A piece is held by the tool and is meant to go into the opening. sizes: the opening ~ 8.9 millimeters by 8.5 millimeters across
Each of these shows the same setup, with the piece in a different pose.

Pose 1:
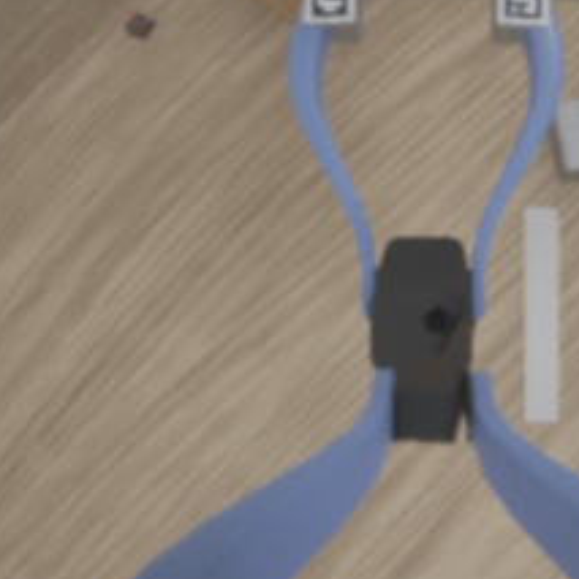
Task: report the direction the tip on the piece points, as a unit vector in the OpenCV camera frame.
[0.11, -0.27, 0.96]

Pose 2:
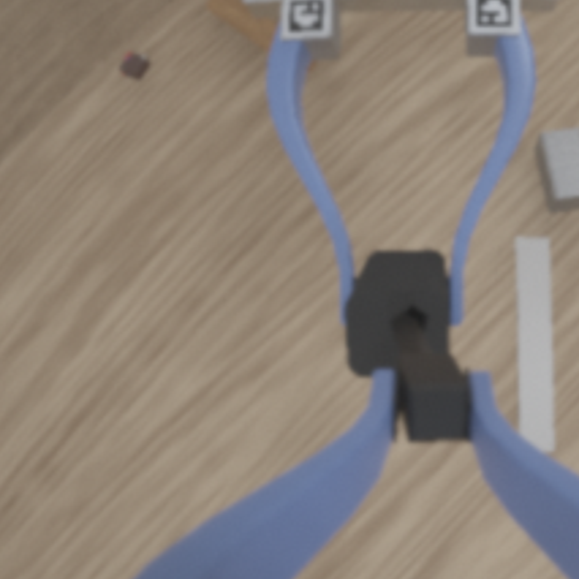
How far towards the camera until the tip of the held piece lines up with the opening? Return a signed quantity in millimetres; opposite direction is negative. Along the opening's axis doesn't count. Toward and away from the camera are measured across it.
1
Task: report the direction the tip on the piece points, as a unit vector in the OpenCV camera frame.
[-0.14, -0.26, 0.95]

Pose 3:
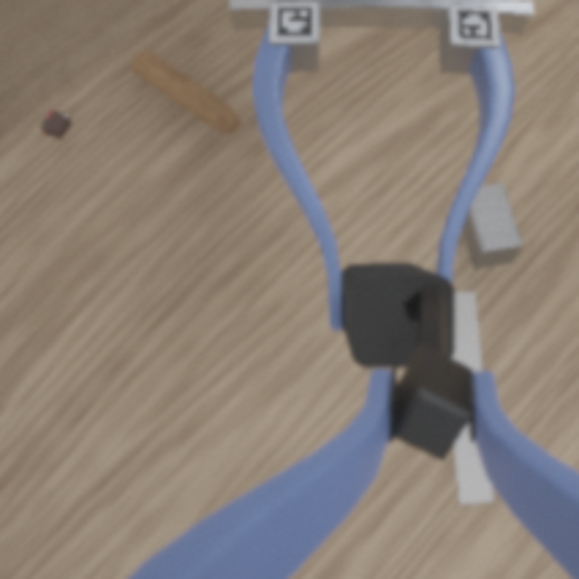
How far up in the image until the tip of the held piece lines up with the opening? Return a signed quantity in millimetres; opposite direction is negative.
-3
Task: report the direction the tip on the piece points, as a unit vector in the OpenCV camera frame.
[-0.02, -0.39, 0.92]

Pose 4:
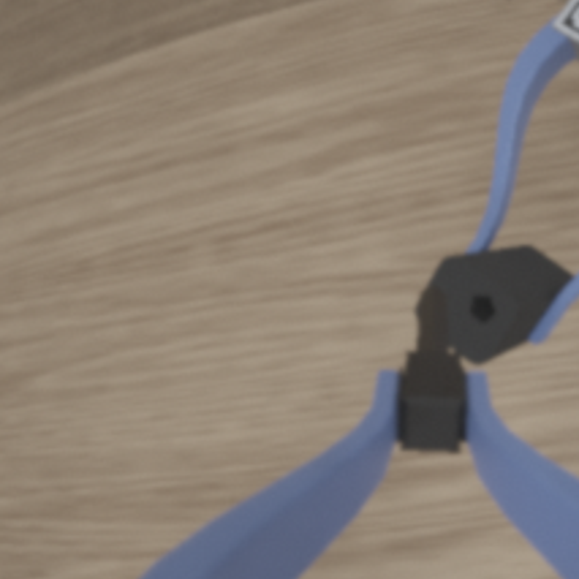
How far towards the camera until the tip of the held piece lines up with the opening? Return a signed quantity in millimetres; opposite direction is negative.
3
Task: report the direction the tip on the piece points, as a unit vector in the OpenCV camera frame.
[-0.02, -0.39, 0.92]
